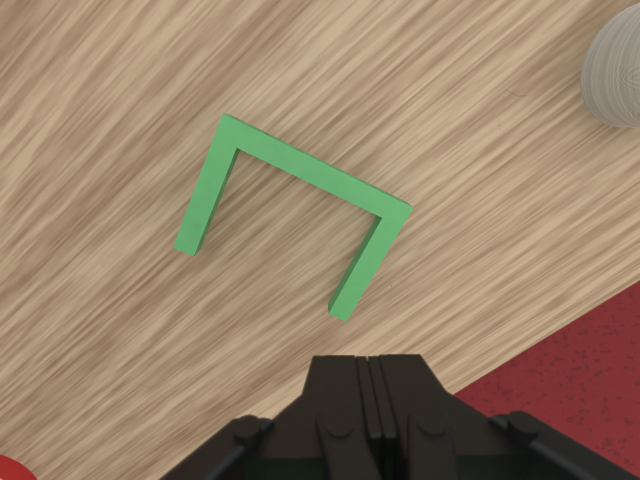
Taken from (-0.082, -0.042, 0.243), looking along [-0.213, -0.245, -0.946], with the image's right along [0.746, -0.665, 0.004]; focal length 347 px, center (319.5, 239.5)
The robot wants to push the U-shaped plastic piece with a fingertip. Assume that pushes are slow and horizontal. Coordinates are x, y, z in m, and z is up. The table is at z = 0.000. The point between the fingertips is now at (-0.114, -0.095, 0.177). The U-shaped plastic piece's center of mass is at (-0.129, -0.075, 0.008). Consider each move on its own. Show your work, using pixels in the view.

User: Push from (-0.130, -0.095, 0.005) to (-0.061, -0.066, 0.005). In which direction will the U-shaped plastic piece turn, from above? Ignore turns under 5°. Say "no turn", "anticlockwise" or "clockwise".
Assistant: Center of mass: (300, 206)
Path: (317, 227) to (366, 128)
Looking along the push, its line passes 0.017 m right of the center of mass.
Pushing on the right turns it counterclockwise.
Answer: anticlockwise

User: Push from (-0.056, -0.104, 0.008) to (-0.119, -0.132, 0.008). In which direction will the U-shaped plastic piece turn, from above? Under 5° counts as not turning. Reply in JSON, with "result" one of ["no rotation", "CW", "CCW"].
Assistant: Center of mass: (300, 206)
Path: (408, 167) to (363, 254)
Looking along the push, its line passes 0.056 m left of the center of mass.
Pushing on the left turns it clockwise.
Answer: {"result": "CW"}

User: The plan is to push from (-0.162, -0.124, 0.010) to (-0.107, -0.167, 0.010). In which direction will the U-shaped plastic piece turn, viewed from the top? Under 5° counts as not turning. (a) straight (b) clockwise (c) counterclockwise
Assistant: Center of mass: (300, 206)
Path: (312, 284) to (405, 279)
Looking along the push, its line passes 0.059 m right of the center of mass.
Pushing on the right turns it counterclockwise.
Answer: c
